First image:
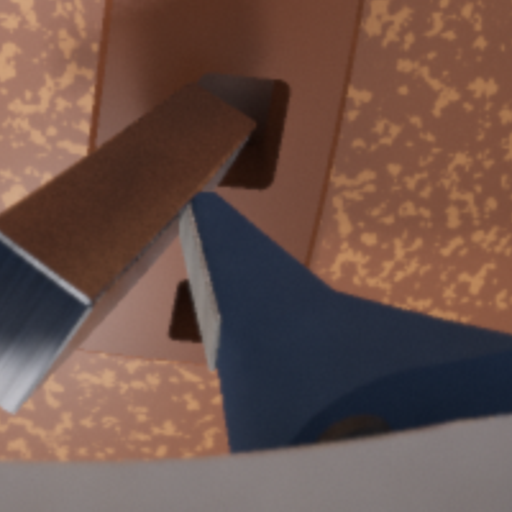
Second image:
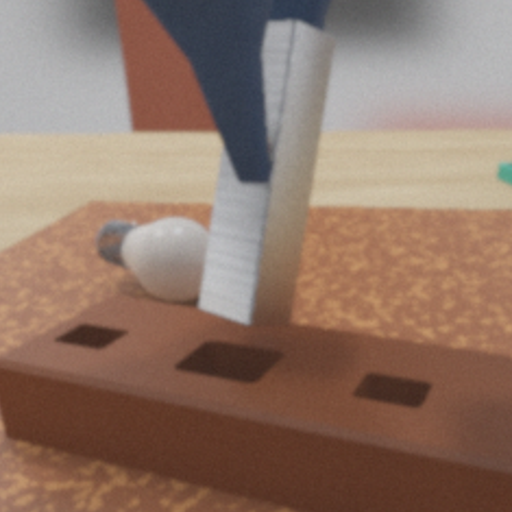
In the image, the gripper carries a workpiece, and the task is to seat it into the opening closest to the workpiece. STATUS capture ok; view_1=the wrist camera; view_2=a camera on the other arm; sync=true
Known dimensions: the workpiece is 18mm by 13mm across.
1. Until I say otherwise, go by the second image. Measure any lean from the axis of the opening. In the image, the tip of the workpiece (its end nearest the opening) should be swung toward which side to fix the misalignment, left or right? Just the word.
right
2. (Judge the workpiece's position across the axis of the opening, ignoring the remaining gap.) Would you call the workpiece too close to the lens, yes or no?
No
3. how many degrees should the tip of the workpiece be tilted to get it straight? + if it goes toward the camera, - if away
-14°
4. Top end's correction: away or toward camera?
toward
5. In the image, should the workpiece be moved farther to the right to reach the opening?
No
